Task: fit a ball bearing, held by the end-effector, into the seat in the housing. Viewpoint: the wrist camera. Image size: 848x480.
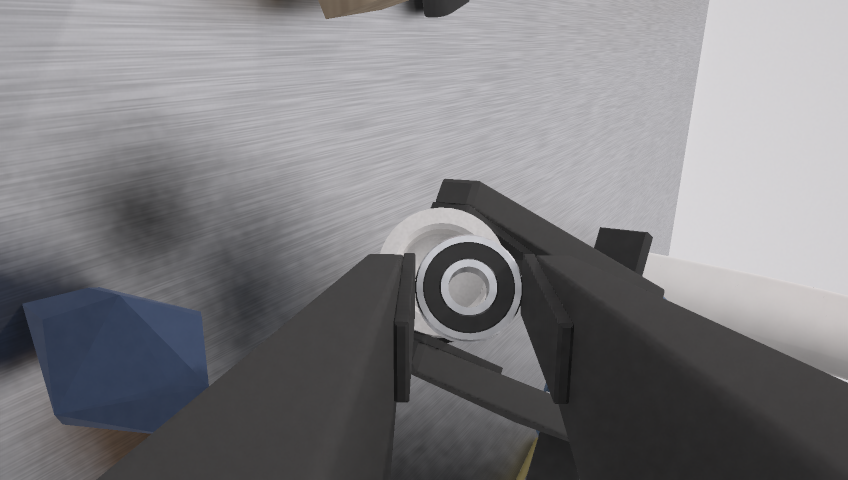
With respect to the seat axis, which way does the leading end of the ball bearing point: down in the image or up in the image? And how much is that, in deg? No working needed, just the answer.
0°
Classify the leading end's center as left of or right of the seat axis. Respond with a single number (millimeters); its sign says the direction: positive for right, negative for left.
4.3
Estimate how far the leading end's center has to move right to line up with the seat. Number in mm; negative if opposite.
-4.3
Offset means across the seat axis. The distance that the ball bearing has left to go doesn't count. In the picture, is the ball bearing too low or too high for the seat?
It's too low in the picture.
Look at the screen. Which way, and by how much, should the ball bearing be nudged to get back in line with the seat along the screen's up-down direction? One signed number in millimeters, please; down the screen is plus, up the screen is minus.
-8.2 mm
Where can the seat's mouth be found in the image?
(442, 270)
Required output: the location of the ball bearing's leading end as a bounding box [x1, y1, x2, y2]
[415, 241, 518, 343]
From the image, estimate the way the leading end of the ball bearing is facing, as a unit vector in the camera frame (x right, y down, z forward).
[0.01, 0.20, 0.98]
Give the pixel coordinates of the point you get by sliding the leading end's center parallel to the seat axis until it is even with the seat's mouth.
(461, 305)
